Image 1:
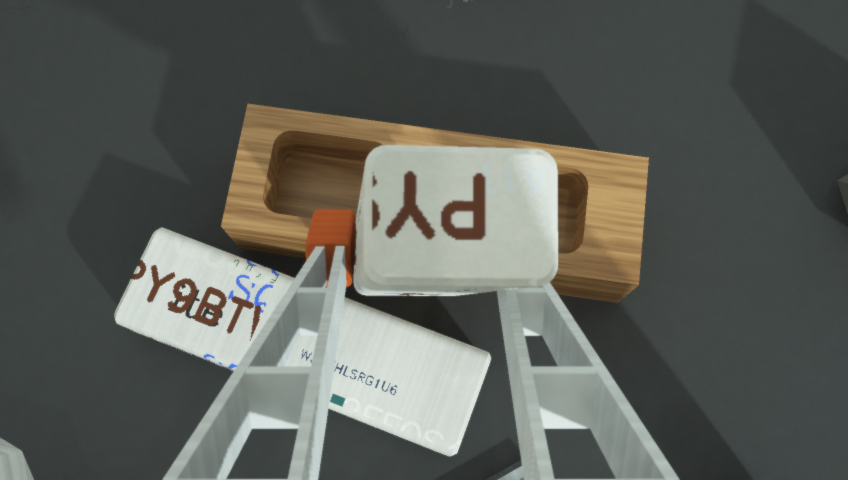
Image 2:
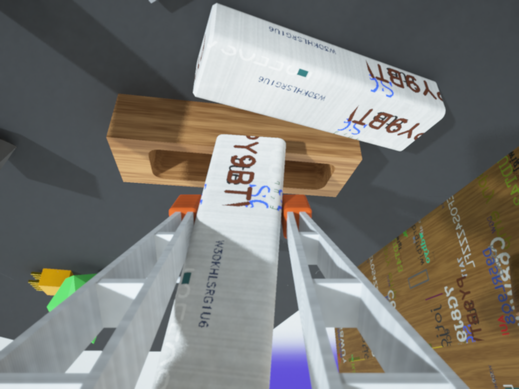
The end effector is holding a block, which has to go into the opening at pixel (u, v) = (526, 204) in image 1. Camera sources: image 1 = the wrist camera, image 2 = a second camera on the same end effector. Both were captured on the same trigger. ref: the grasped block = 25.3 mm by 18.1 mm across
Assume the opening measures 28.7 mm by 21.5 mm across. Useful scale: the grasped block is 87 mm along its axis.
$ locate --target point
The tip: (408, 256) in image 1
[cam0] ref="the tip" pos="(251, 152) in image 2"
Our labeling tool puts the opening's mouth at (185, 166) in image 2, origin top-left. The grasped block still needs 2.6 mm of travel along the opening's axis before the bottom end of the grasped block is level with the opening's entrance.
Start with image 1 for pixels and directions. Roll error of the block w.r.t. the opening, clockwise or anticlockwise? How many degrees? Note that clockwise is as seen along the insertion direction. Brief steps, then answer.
Across its tip, its midline runs from (408, 291) to (409, 221)
Matched to the opening, that would run from (403, 291) to (414, 222)
So it's rolled about 8° anticlockwise
Final answer: anticlockwise, 8°
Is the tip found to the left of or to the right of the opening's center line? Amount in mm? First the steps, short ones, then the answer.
Tip at (408, 256), opening at (526, 204)
Gap along the axis ≈ 2.6 mm
Pushed straight in, it lands at (409, 259)
Its miss has a component of 103.8 px to the left
Scale that way ≈ 4.24 px/mm
Offset = 103.8 / 4.24 = 24.5 mm
Final answer: left, 24.5 mm
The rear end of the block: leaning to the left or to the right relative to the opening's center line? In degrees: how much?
right, 7°
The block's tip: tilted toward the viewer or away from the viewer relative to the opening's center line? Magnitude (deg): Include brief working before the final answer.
Tip at (408, 256)
50 mm back along its center line: (432, 238)
If it were straight, that would be at (404, 187)
The difference has a component of 43.3 px toward the viewer
At about 5.55 px/mm, that's 43.3 / 5.55 = 7.8 mm
Its rear end leans asin(7.8 / 50) = 9° that way, so its tip points away from the viewer
Final answer: away, 9°
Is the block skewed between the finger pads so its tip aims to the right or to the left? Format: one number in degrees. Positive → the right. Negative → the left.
-5
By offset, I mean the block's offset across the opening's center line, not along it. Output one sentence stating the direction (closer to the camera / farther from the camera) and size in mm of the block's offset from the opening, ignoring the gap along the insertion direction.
The block is 18.8 mm closer to the camera.
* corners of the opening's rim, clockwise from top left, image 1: (472, 154), (590, 170), (581, 256), (460, 239)
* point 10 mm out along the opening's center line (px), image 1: (531, 191)
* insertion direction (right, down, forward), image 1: [0.00, 0.26, 0.96]
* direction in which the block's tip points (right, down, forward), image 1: [-0.09, 0.09, 0.99]
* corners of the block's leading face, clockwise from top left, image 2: (219, 134), (283, 138), (281, 169), (222, 165)
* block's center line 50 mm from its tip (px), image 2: (232, 272)
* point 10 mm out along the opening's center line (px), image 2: (183, 187)
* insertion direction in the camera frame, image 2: [0.00, -0.87, 0.49]
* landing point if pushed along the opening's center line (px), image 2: (251, 147)
